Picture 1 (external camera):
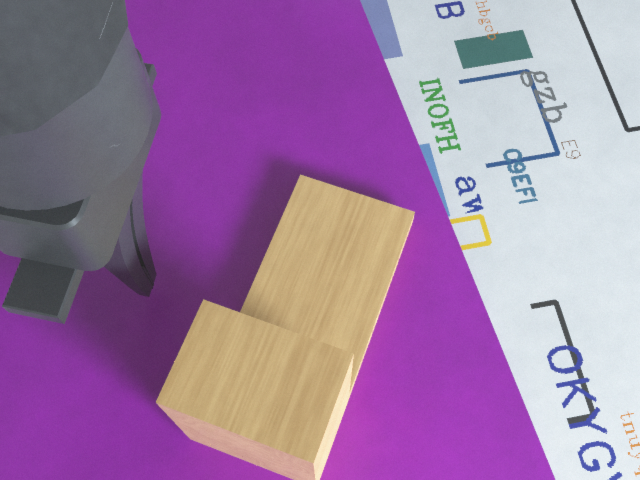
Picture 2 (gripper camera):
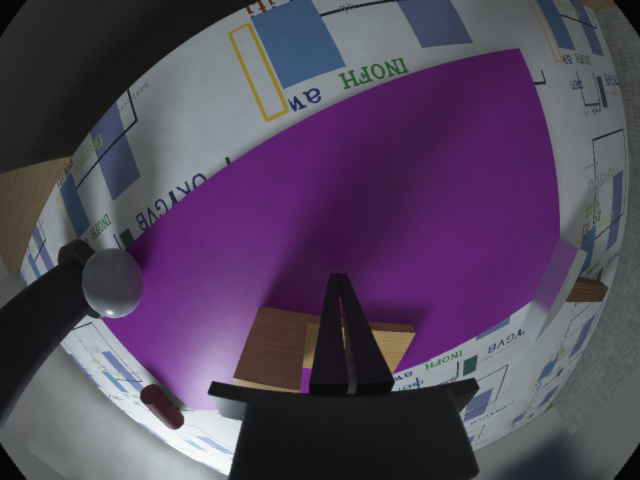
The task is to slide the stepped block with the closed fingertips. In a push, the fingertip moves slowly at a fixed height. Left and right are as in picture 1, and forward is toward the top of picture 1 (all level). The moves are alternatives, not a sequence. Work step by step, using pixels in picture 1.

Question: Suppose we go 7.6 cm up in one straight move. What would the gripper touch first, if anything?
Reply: Path of the gripper's tip: (148, 285) to (98, 202)
Height above the table: 0.7 cm to 8.4 cm
Nothing is in the way.
Answer: Nothing

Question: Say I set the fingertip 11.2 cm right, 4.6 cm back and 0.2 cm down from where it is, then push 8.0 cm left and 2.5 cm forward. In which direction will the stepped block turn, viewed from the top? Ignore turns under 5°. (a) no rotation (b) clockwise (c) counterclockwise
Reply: Center of mass: (280, 366)
Path: (421, 396) to (222, 337)
Looking along the push, its line passes 1.0 cm right of the center of mass.
Pushing on the right turns it counterclockwise.
Answer: c

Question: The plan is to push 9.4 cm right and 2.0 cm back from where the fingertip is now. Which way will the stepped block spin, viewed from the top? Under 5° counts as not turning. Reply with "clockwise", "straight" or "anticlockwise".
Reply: Center of mass: (280, 366)
Path: (148, 285) to (375, 332)
Looking along the push, its line passes 2.7 cm left of the center of mass.
Pushing on the left turns it clockwise.
Answer: clockwise

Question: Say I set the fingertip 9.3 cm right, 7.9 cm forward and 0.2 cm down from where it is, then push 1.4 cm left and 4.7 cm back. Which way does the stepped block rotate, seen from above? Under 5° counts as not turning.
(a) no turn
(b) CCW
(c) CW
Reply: Center of mass: (280, 366)
Path: (366, 127) to (336, 220)
The line of the push goes through the center of mass.
That leaves almost no lever to turn it.
Answer: a

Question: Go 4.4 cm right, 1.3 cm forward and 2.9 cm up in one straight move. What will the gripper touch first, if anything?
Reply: Path of the gripper's tip: (148, 285) to (248, 227)
Height above the table: 0.7 cm to 3.6 cm
Nothing is in the way.
Answer: Nothing

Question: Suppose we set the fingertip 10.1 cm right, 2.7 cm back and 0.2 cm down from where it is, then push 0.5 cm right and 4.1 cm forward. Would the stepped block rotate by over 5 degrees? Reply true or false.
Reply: Center of mass: (280, 366)
Path: (392, 349) to (401, 256)
Looking along the push, its line passes 4.2 cm right of the center of mass.
The fingertip meets that side 77° from head-on, so it slides along it, and the force ends up near the center of mass.
Answer: false
